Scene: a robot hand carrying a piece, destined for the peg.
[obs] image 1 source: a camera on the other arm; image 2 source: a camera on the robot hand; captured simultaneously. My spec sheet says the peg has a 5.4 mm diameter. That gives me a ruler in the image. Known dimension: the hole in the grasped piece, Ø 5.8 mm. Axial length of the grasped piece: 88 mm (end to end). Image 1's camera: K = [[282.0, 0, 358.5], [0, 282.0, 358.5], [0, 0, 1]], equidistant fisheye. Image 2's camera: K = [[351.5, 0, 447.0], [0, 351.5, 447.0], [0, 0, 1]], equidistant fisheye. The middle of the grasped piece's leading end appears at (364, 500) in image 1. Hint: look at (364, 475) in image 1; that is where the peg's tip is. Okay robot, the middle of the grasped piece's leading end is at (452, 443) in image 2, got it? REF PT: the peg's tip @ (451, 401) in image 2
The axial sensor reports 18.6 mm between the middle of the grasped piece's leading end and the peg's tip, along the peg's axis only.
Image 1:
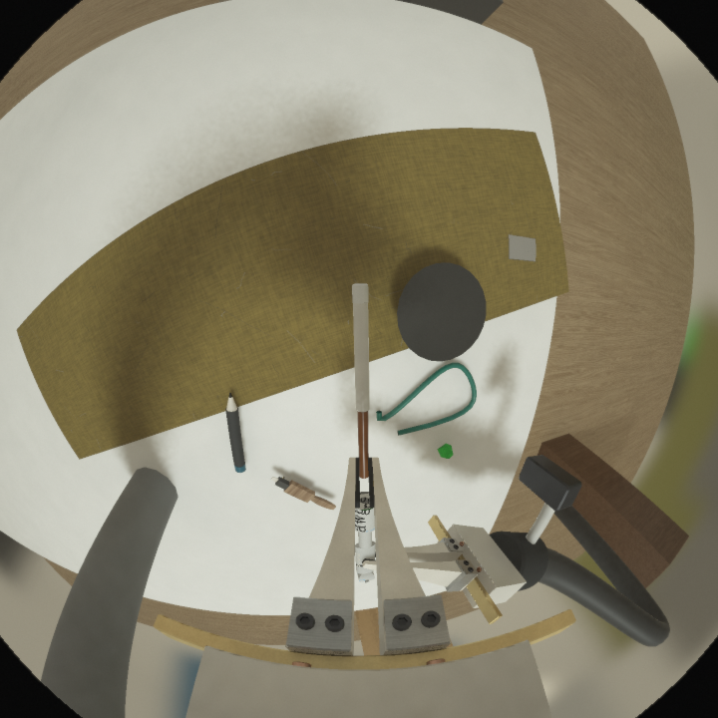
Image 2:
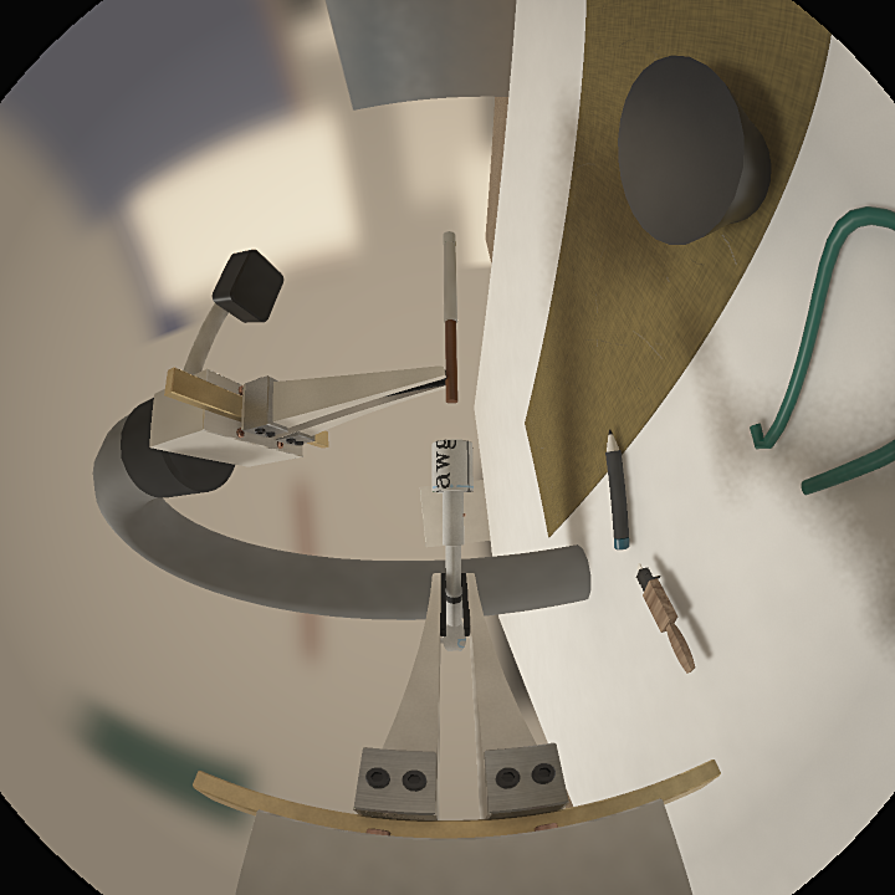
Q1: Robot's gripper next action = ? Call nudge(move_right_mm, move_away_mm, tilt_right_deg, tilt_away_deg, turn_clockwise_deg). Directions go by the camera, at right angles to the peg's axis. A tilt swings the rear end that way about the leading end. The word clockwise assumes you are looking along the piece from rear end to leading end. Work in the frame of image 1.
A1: nudge(0.0, 0.0, 0, 0, 0)
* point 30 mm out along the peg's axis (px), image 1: (364, 513)
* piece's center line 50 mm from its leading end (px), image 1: (365, 550)
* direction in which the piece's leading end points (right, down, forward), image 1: [-0.02, -0.97, -0.23]
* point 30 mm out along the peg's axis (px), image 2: (452, 470)
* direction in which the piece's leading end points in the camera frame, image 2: [-0.01, -0.98, 0.19]
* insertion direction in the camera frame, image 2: [-0.01, -0.98, 0.19]
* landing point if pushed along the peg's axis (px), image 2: (451, 401)
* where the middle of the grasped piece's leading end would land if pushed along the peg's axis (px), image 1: (364, 475)
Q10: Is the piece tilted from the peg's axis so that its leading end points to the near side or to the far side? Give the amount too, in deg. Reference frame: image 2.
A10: 0 degrees
